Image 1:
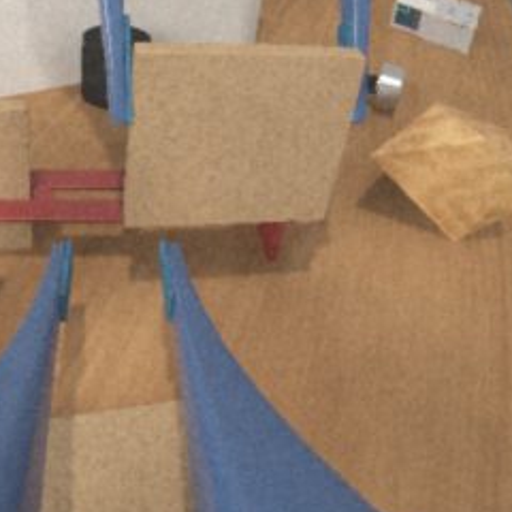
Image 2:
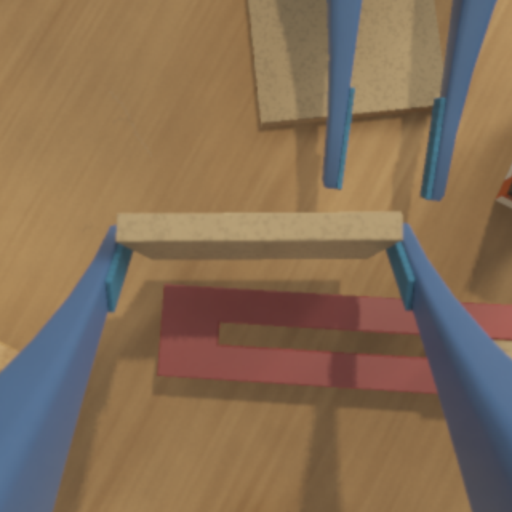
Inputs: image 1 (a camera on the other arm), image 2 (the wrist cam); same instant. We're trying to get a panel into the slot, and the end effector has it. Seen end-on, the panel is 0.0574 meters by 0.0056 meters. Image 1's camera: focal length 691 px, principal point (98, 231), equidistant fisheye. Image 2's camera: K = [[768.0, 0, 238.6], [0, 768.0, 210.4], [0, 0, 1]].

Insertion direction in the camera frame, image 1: [-0.03, 0.76, 0.65]
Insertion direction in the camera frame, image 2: [0.03, 0.14, 0.99]
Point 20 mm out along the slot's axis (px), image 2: (330, 342)
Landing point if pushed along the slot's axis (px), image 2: (259, 252)
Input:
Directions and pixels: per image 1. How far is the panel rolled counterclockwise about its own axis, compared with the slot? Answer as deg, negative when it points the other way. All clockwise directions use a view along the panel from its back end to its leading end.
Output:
4
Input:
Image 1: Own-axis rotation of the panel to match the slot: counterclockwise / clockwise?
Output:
Clockwise
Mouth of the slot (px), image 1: (148, 192)
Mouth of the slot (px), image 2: (324, 340)
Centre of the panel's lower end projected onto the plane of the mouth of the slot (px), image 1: (221, 241)
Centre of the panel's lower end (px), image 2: (259, 249)
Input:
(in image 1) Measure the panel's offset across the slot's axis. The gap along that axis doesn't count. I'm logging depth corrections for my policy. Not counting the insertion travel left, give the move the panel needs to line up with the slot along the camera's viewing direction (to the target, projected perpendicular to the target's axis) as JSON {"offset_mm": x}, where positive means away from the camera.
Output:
{"offset_mm": 18}
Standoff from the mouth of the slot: 9 mm
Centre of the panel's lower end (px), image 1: (226, 217)
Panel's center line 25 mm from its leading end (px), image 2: (259, 239)
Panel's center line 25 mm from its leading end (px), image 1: (239, 141)
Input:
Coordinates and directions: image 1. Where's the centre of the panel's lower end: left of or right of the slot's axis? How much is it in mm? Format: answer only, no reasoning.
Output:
24 mm right
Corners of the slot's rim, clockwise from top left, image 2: (219, 322), (430, 335), (430, 358), (218, 344)
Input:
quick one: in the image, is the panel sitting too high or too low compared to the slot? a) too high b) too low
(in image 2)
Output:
a
